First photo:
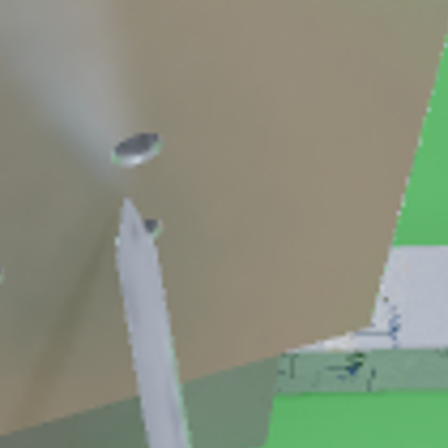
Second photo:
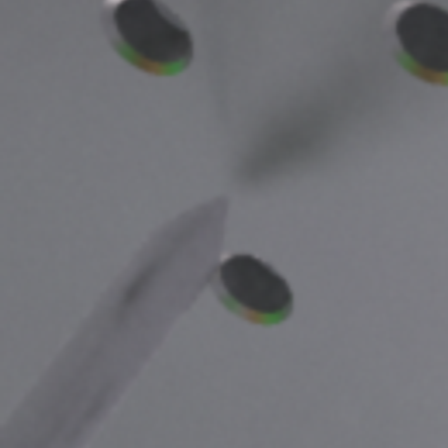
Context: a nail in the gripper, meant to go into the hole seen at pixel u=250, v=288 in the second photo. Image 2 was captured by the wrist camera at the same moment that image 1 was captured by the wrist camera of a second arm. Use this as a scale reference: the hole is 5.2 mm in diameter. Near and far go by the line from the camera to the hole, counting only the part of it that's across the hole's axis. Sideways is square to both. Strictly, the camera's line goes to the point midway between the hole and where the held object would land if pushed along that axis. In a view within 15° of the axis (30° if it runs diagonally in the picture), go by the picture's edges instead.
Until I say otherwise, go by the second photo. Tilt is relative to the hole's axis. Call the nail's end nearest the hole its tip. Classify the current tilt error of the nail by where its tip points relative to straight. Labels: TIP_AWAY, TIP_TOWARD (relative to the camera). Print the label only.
TIP_AWAY
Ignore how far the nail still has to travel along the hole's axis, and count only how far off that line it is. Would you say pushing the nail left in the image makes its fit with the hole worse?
Yes
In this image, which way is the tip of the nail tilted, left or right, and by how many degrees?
Left, 5 degrees
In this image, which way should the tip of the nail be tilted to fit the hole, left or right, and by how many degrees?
Right, 5 degrees
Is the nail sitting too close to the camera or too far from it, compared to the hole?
Too close
